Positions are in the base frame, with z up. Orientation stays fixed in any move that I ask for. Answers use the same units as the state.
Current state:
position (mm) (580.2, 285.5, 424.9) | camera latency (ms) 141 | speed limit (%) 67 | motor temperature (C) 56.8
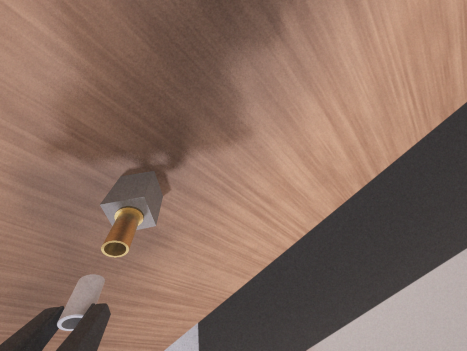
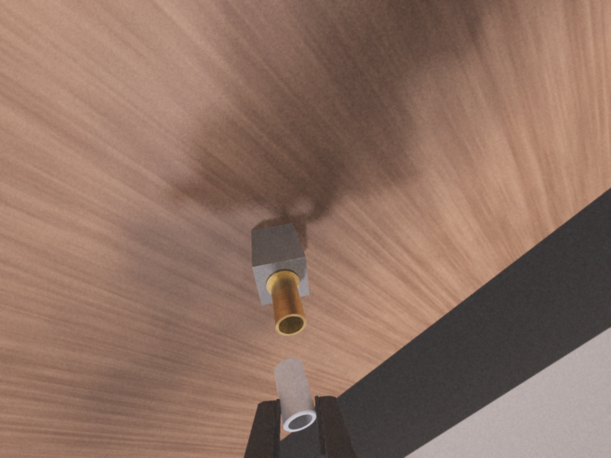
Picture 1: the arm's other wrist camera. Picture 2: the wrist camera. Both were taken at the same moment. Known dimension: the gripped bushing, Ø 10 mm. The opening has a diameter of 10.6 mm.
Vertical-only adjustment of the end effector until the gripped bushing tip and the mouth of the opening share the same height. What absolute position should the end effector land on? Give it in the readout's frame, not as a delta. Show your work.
Now at (580.2, 285.5, 424.9)
Move by (0.0, 0.0, -17.0)
x: 580.2 + 0.0 = 580.2
y: 285.5 + 0.0 = 285.5
z: 424.9 - 17.0 = 407.9
So: (580.2, 285.5, 407.9)
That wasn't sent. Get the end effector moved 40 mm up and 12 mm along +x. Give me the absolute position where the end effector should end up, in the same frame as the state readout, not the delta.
(592.2, 285.5, 464.9)
